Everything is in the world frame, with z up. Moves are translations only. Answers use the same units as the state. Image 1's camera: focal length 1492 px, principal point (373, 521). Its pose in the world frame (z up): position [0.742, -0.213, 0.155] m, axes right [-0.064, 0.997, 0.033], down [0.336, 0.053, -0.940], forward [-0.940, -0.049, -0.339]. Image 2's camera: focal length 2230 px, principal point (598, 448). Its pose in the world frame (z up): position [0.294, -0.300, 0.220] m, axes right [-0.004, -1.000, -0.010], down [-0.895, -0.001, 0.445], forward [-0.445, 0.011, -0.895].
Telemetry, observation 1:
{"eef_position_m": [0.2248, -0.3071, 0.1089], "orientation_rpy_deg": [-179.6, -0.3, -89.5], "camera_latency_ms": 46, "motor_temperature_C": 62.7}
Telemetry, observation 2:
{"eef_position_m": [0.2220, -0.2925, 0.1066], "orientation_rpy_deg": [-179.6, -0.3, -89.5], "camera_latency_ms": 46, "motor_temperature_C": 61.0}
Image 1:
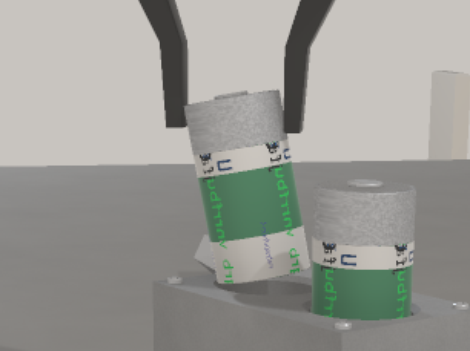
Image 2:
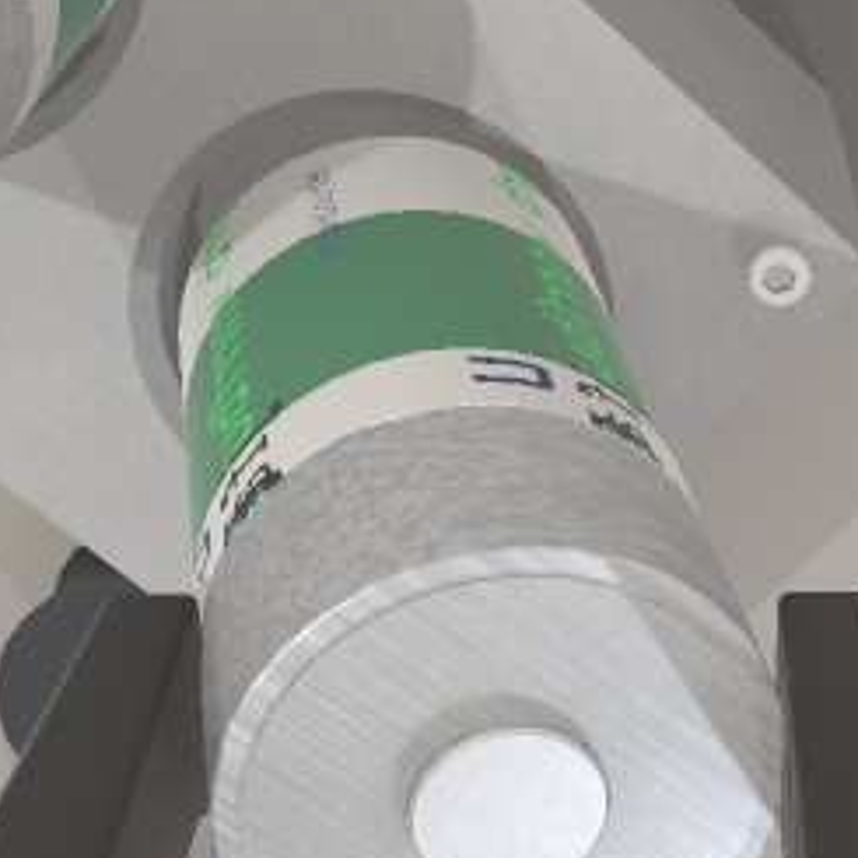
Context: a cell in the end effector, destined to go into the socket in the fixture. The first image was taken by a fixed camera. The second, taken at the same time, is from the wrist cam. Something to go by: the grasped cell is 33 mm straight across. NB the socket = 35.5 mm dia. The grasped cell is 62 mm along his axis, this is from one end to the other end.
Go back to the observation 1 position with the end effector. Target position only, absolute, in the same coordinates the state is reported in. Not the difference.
[0.2248, -0.3071, 0.1089]
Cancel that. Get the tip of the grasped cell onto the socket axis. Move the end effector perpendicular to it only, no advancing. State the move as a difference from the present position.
[-0.0010, 0.0018, 0.0000]
